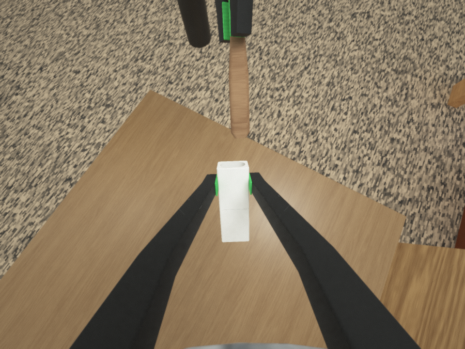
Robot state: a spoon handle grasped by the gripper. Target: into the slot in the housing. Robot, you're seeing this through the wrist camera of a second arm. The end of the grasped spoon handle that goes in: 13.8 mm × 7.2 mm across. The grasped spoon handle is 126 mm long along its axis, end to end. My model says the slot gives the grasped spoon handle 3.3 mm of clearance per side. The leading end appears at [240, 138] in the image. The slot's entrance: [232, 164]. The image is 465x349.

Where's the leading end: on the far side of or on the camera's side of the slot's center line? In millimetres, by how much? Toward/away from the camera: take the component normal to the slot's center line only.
Hard to tell from this view: somewhere between 8.0 mm to the camera's side and 3.0 mm to the far side. A closer look or another angle would help.
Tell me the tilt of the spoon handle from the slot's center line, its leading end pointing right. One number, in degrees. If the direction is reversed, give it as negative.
0
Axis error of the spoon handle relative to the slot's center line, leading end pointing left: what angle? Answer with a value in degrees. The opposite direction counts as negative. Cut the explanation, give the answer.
0
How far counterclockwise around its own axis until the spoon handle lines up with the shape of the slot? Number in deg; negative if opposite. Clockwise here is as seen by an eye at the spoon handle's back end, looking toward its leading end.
4
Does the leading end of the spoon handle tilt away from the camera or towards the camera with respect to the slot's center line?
Towards
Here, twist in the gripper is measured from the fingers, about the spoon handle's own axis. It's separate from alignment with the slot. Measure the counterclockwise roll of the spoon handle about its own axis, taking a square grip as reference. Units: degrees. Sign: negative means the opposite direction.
-30
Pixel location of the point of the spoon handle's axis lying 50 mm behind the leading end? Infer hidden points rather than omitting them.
[238, 63]
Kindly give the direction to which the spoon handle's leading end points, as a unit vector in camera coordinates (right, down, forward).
[0.04, 0.97, 0.23]
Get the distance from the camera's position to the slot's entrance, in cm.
15.0 cm
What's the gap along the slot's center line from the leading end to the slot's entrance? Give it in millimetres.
21.7 mm
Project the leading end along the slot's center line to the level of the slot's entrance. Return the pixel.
[241, 165]
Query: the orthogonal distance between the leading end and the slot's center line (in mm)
7.7 mm
